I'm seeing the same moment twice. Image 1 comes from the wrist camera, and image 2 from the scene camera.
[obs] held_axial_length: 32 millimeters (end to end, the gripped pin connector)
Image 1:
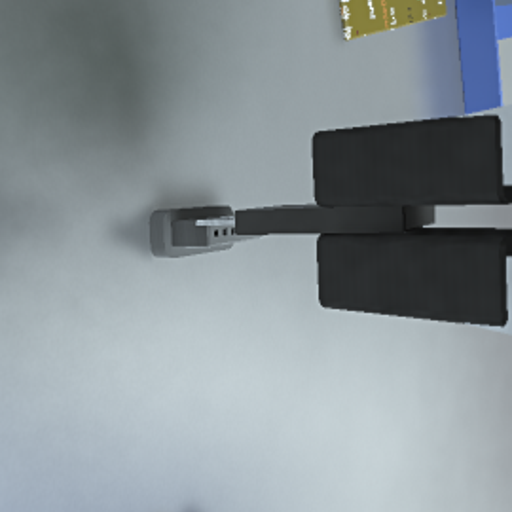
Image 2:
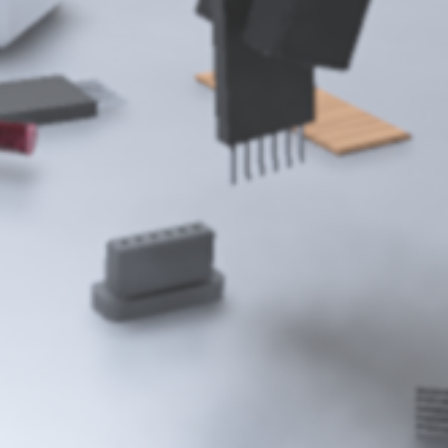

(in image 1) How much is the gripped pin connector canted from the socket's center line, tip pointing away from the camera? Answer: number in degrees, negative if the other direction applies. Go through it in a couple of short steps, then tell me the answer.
Tip at (218, 220)
30 mm back along its center line: (406, 215)
If it were straight, that would be at (398, 218)
The difference has a component of 8.9 px further from the camera
At about 2.81 px/mm, that's 8.9 / 2.81 = 3.2 mm
Its tail end leans asin(3.2 / 30) = 6° that way, so its tip points nearer to the camera
Answer: -6
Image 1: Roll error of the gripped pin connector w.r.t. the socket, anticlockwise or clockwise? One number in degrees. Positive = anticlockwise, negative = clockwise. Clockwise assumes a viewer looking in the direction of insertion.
0
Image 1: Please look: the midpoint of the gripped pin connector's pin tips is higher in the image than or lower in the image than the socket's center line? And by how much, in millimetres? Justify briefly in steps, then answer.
Tip at (218, 220), socket at (237, 230)
Gap along the axis ≈ 8.3 mm
Pushed straight in, it lands at (176, 220)
Its miss has a component of 10.0 px toward the top of the picture
Scale that way ≈ 5.9 px/mm
Offset = 10.0 / 5.9 = 1.7 mm
Answer: Higher, 1.7 mm
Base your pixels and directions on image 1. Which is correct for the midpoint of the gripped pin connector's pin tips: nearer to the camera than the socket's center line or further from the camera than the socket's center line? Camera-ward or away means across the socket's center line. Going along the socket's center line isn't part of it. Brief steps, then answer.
Image 1: tip at (218, 220), socket at (237, 230)
Image 2: tip at (267, 173), socket at (161, 234)
Let g be the gap along the axis, d the offset away from image 1's camera, and s the offset downward in image 1
s ≈ -1.7 mm
In image 1 it looks -2.9 mm out along the axis: 0.83 g + 0.56 d = -2.9
In image 2 it looks 16.2 mm across the axis (right is positive): -0.89 d - 0.46 s = 16.2
Solving: g = 8.2 mm, d = -17.3 mm
Answer: Nearer
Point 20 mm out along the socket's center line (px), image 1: (337, 229)
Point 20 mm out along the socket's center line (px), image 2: (167, 113)
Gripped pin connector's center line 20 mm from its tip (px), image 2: (264, 55)
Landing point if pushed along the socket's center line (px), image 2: (264, 221)
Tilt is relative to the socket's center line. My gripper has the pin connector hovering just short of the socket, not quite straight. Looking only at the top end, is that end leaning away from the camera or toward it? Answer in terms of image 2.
Toward the camera.
